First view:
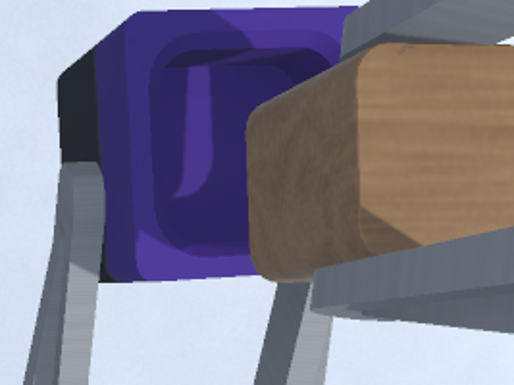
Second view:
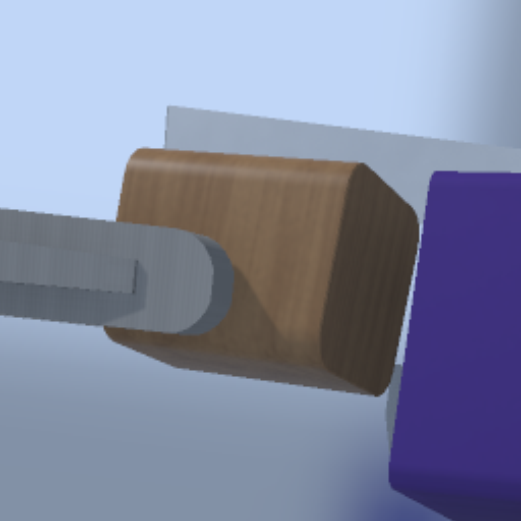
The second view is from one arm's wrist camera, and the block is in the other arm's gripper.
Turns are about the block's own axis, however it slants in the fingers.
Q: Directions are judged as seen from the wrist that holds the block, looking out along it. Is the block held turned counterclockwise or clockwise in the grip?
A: Counterclockwise
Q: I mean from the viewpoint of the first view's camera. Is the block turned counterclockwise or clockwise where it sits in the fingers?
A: Counterclockwise
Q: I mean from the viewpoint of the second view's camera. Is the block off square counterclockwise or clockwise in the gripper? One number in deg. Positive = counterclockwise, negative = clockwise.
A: -9
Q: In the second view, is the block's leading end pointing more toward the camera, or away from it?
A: Toward
